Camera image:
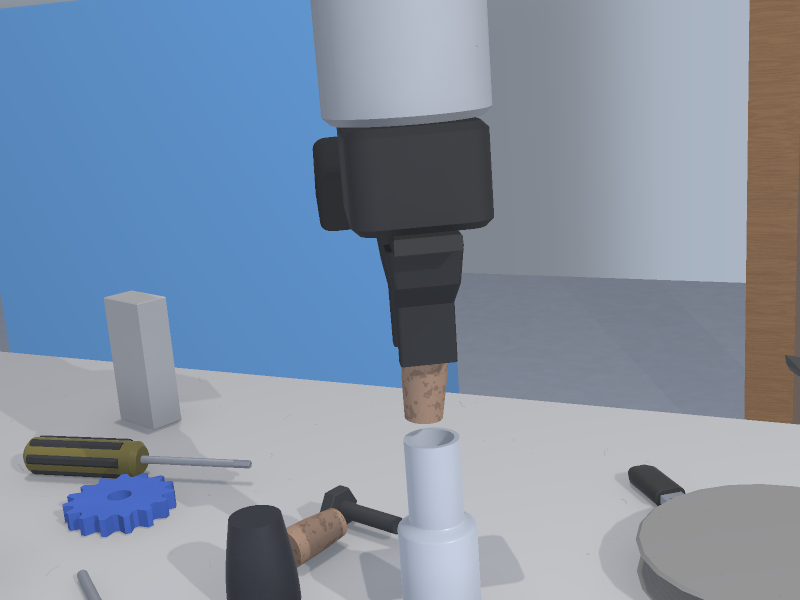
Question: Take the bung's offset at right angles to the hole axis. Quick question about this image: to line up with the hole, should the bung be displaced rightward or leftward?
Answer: It should be displaced rightward.
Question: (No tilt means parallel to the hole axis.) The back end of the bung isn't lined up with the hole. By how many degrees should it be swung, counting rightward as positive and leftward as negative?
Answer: -4°
